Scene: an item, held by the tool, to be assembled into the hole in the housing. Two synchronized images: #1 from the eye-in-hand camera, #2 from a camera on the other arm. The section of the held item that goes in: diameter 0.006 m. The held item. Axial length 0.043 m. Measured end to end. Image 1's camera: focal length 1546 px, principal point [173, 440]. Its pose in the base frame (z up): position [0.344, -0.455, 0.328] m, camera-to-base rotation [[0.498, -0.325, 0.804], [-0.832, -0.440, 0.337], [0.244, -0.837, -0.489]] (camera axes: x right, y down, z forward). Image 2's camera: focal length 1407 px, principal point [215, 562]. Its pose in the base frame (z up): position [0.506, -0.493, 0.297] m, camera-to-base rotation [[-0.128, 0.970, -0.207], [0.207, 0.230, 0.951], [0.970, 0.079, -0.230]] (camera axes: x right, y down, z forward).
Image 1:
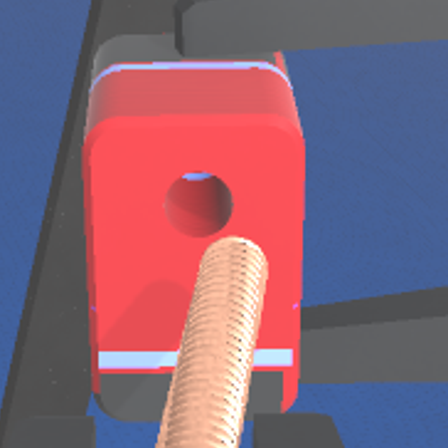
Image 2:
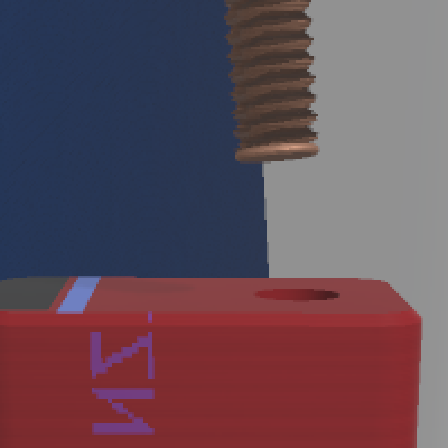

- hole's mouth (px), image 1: [198, 205]
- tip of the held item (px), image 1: [234, 265]
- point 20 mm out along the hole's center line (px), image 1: [204, 298]
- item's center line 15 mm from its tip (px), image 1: [215, 357]
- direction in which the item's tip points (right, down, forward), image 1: [0.13, -0.57, 0.81]
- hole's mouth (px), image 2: [297, 294]
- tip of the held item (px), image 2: [277, 157]
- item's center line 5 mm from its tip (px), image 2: [272, 81]
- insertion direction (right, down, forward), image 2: [-0.01, 0.95, 0.32]
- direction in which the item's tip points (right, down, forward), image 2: [0.08, 0.98, 0.18]
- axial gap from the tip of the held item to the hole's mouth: 10 mm
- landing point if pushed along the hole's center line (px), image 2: [274, 300]
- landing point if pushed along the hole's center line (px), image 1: [230, 222]
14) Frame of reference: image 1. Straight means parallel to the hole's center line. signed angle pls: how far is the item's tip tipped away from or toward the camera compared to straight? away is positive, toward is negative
-4°
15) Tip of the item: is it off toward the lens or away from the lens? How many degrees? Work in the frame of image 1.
Toward the lens, 4°
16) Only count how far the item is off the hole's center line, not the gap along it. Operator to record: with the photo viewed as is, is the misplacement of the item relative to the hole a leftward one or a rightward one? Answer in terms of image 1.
Rightward
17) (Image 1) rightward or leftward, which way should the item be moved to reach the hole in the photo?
leftward
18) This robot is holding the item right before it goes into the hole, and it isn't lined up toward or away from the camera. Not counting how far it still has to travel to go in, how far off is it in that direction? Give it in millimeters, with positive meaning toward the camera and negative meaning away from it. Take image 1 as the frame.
-2 mm
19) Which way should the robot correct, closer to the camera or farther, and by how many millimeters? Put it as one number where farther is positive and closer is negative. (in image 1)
-2 mm
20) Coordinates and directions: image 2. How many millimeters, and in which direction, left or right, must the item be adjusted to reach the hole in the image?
2 mm, right
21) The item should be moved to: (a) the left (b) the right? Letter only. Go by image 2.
b
